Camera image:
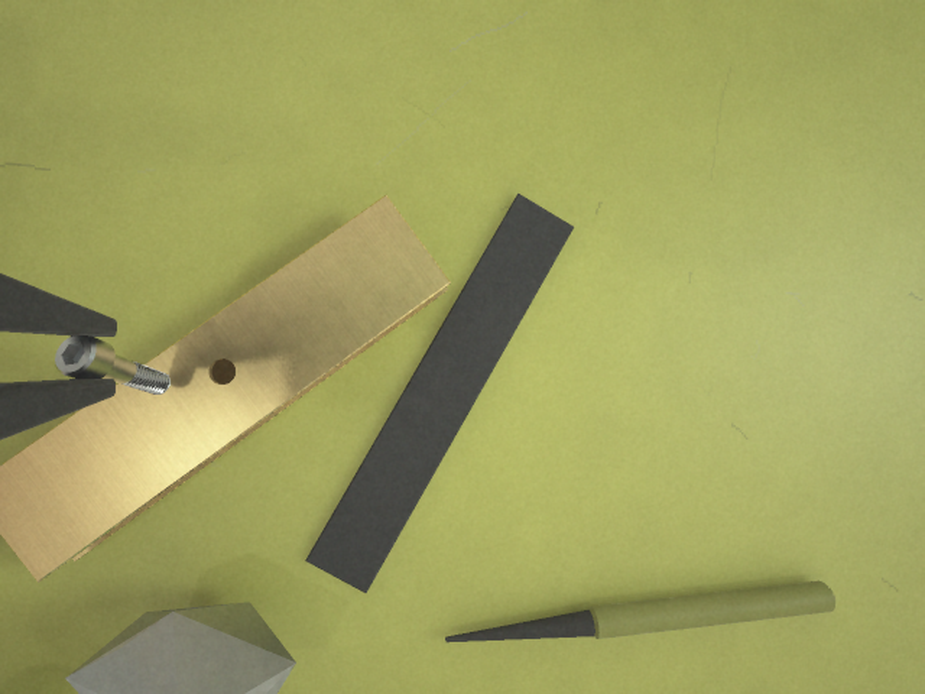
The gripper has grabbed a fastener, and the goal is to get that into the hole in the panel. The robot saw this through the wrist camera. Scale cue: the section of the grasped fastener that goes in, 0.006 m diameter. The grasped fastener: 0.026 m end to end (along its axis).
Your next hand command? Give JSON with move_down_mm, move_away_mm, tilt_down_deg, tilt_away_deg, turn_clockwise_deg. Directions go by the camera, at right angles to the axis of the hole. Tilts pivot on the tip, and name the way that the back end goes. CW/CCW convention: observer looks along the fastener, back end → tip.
{"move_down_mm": -1.9, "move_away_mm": -13.3, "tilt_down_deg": 18, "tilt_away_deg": -11, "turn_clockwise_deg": 0}

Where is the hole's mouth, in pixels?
(222, 371)

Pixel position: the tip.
(160, 384)

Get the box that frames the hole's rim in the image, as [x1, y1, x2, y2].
[208, 358, 235, 384]

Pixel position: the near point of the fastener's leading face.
(171, 382)

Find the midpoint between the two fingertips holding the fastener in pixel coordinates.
(99, 357)

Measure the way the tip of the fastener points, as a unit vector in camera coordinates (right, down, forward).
[0.13, 0.31, 0.94]

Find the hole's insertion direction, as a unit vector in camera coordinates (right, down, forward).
[-0.08, 0.02, 1.00]

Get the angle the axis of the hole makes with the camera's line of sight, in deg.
20.7

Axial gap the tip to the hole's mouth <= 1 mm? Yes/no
No

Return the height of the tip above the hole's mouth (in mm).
5.5

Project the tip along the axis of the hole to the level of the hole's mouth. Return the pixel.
(171, 383)

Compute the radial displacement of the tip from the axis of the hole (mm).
13.5
